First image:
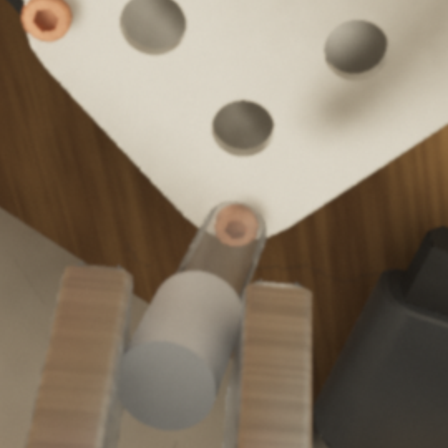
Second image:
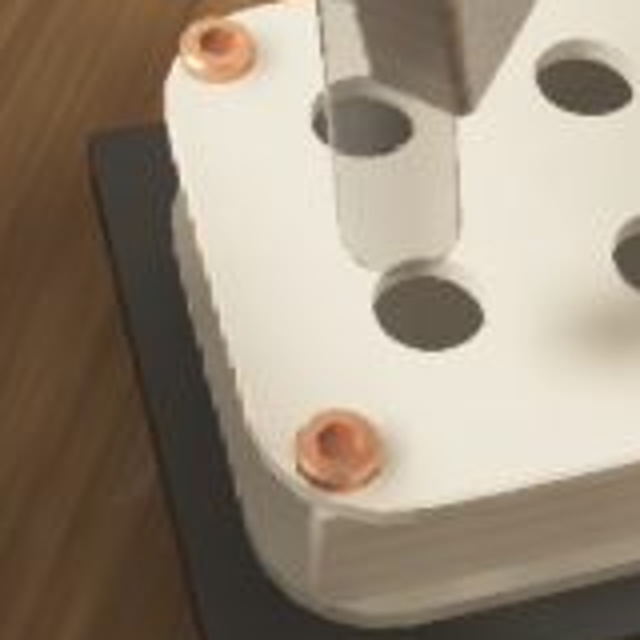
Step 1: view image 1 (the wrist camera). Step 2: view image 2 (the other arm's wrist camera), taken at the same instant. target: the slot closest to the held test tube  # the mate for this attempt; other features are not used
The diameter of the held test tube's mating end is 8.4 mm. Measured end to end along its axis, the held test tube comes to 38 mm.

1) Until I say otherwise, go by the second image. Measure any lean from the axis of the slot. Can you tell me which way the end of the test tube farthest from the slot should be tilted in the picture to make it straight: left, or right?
Right

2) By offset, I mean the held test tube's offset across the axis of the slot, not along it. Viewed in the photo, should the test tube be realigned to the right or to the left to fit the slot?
Right

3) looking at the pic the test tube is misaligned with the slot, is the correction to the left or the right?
to the right

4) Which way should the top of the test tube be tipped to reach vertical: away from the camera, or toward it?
toward

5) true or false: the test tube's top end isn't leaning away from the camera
false

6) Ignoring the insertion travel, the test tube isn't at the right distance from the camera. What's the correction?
Move it farther from the camera.
